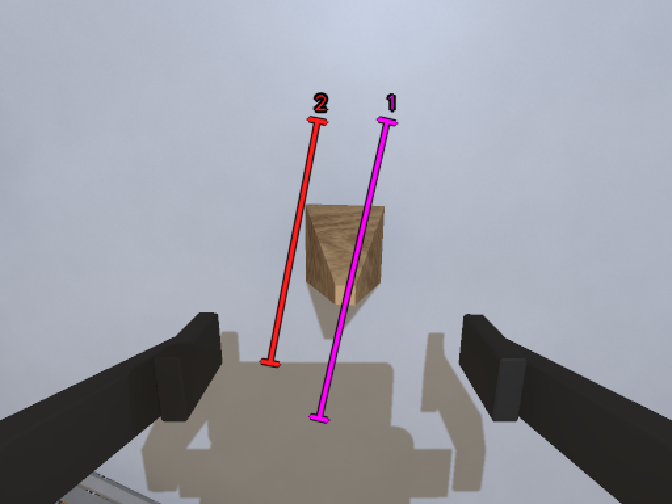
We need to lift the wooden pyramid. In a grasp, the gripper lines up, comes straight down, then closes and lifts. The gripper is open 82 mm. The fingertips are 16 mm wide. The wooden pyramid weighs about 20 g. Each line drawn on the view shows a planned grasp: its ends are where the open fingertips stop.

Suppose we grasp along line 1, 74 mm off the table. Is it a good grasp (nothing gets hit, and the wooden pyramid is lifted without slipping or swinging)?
Yes.
